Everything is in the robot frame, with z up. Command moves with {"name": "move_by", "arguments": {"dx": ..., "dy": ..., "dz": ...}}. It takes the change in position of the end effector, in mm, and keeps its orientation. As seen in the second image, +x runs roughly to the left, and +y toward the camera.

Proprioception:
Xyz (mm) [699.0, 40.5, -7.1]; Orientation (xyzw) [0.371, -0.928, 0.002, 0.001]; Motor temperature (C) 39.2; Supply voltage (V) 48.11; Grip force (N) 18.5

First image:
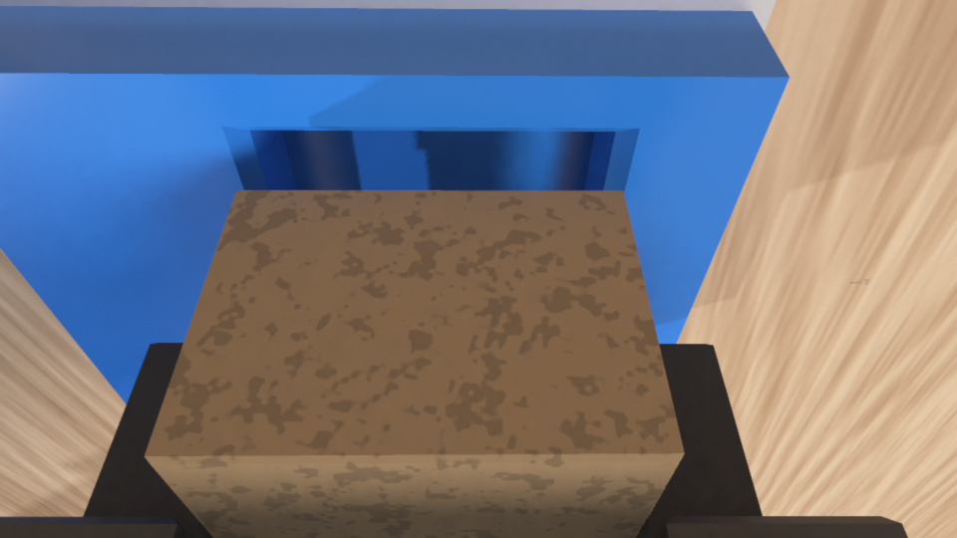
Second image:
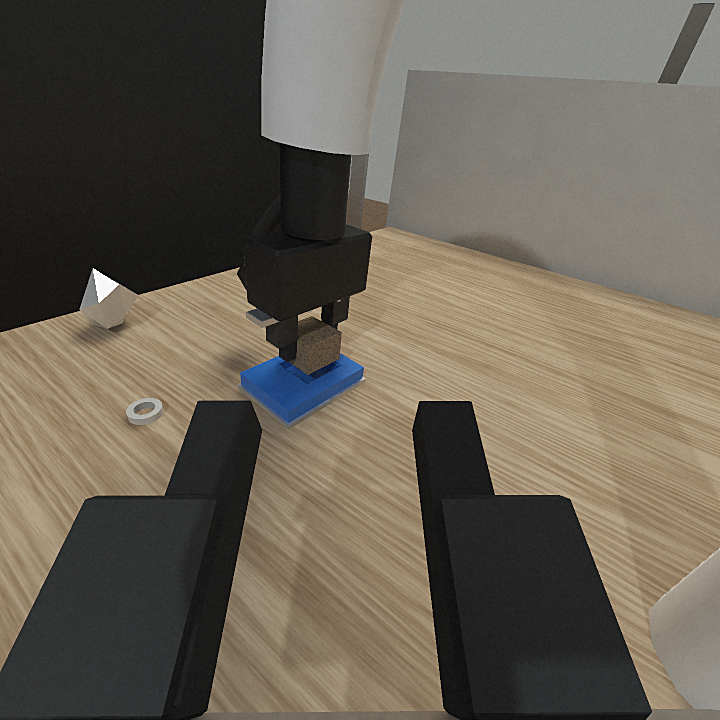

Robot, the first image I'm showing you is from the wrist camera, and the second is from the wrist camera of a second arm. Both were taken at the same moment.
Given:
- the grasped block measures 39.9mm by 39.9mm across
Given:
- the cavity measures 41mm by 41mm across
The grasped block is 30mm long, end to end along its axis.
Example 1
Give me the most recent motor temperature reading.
39.2 C

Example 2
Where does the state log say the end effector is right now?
[699.0, 40.5, -7.1]

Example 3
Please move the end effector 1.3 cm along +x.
{"name": "move_by", "arguments": {"dx": 13.0, "dy": 0.0, "dz": 0.0}}
